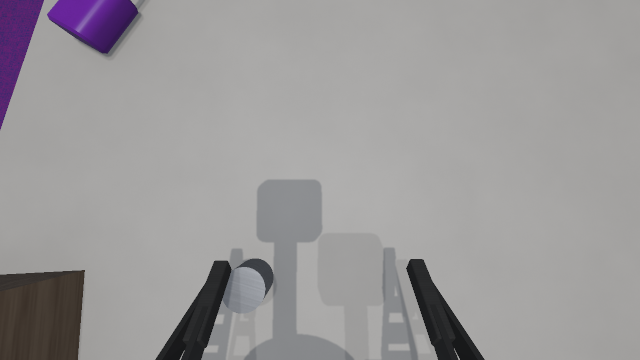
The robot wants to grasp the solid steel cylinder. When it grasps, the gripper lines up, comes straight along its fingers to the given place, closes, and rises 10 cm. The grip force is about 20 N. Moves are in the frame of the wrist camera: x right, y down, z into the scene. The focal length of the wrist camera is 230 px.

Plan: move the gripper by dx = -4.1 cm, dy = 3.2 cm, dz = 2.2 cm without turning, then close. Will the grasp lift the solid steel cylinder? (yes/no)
no
